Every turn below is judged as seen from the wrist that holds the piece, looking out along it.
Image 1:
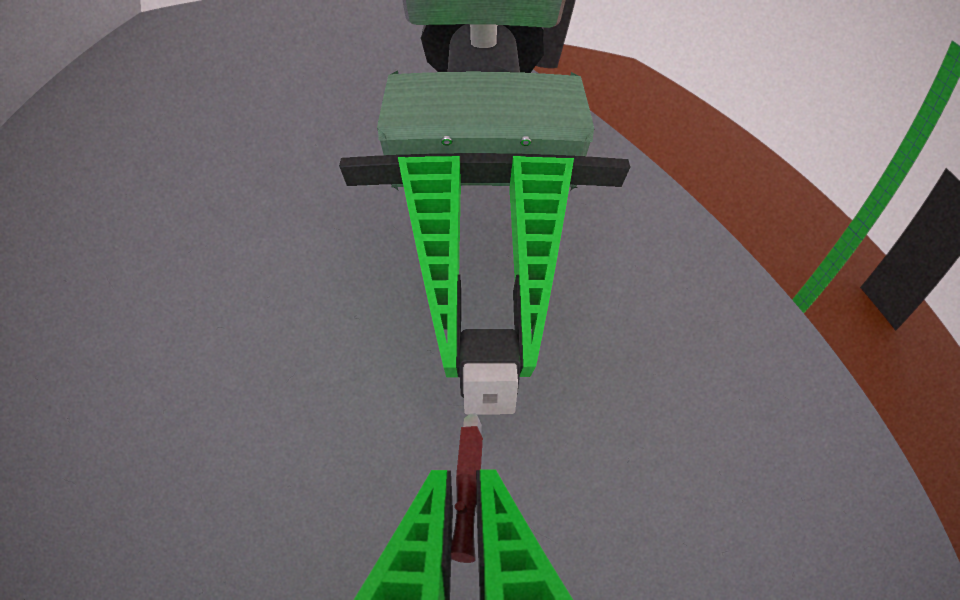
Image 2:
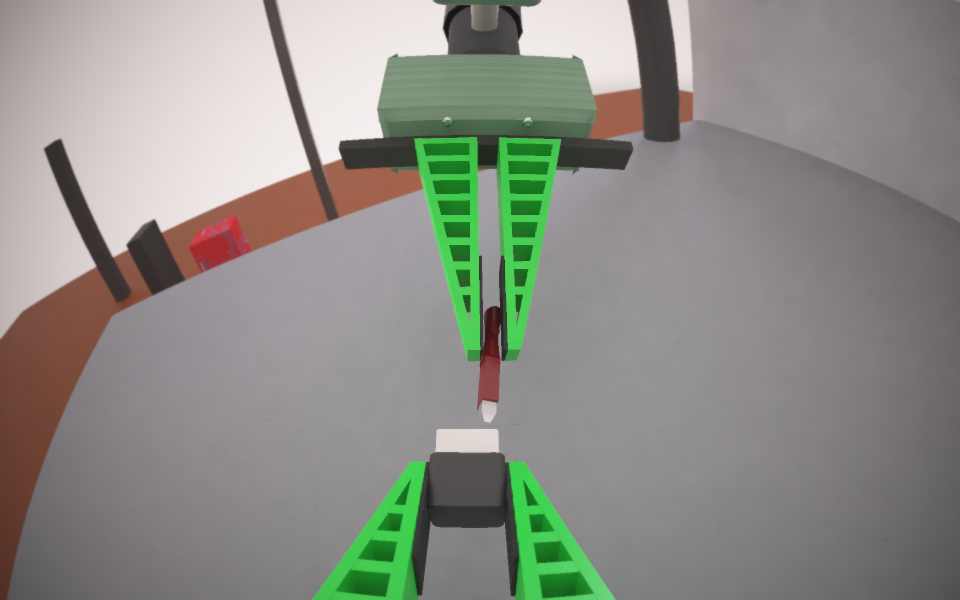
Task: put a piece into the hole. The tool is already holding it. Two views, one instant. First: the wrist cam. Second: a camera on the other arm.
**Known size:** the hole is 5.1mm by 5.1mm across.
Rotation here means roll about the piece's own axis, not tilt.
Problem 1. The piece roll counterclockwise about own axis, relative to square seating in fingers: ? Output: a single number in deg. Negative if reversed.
15
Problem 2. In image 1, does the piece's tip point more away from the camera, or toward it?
away
